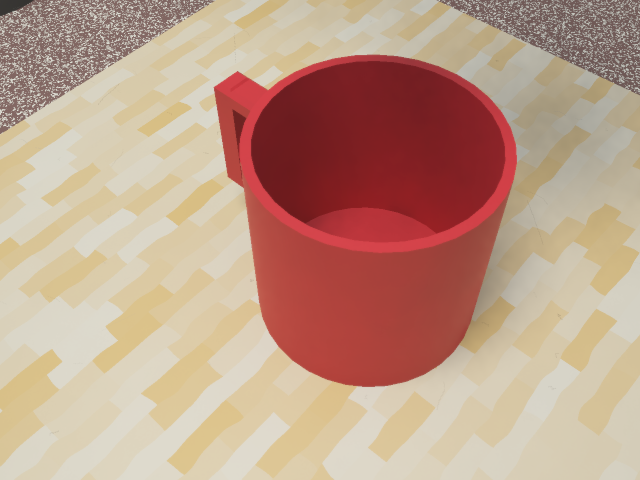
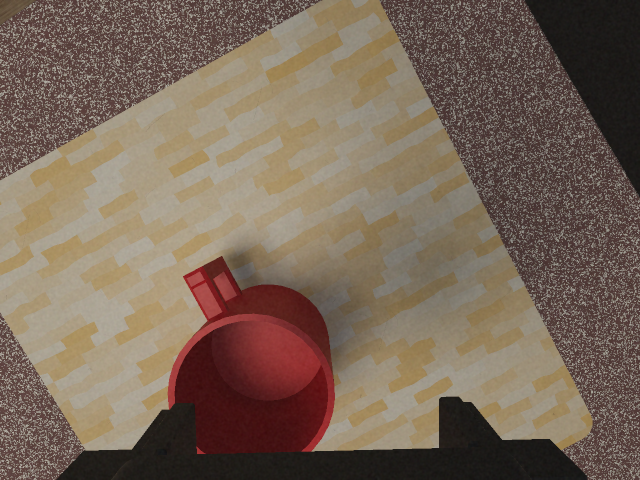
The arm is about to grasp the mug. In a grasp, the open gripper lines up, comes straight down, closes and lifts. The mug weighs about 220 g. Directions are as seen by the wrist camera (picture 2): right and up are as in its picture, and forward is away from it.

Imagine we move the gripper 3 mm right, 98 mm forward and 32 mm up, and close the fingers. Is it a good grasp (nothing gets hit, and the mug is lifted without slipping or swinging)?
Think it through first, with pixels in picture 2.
Open fingertips: [250, 303] and [395, 300]
Their height above the table: 50 mm
Way in: a finger hits the mug at [239, 314].
Answer: No.
